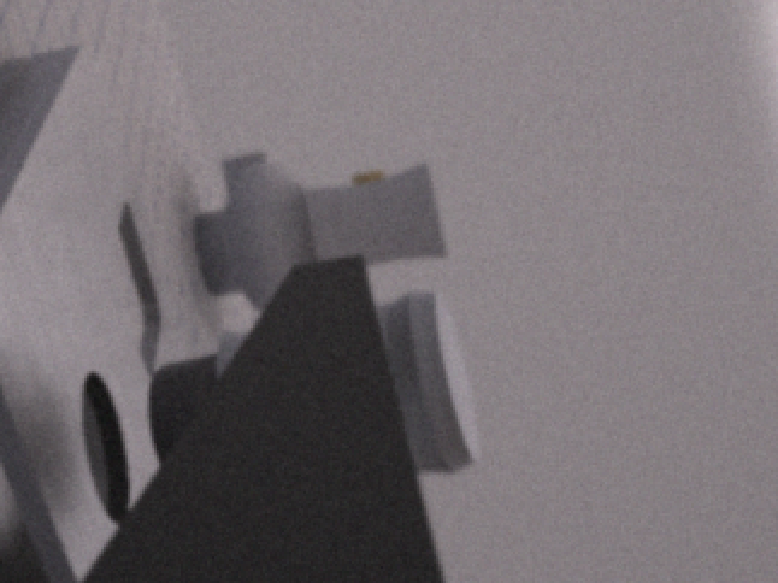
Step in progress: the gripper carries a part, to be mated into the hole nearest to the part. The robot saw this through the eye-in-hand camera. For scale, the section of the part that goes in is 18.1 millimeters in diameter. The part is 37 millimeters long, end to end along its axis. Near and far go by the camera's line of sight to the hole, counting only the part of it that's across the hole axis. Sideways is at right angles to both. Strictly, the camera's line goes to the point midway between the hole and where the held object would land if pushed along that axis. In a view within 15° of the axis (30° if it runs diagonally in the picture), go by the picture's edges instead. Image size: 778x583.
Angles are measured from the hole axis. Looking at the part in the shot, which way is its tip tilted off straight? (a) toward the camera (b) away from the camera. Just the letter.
b
